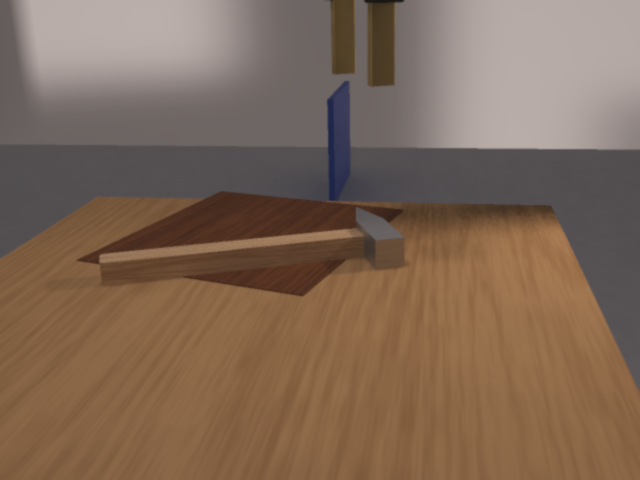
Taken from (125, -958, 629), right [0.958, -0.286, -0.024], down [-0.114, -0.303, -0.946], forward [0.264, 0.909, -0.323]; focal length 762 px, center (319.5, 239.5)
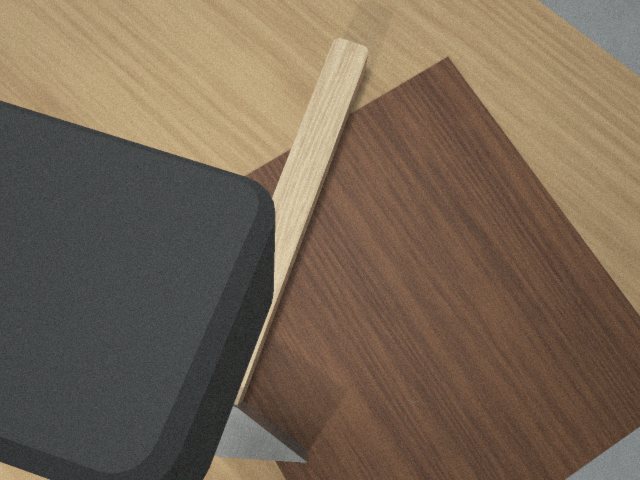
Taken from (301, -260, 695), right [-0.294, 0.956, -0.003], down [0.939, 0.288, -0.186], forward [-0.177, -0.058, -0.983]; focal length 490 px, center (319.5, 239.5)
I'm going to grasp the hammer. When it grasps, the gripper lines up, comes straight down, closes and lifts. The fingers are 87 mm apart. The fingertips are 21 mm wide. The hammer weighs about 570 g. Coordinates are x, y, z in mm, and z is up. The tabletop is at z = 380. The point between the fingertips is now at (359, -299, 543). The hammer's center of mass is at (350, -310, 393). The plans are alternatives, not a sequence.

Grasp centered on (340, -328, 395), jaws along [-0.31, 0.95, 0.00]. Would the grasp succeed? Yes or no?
Yes

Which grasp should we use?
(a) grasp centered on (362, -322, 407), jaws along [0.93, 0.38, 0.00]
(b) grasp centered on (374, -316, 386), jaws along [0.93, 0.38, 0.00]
(b)

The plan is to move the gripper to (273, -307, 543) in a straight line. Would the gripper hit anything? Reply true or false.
false

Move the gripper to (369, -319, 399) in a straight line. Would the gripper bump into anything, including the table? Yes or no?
Yes
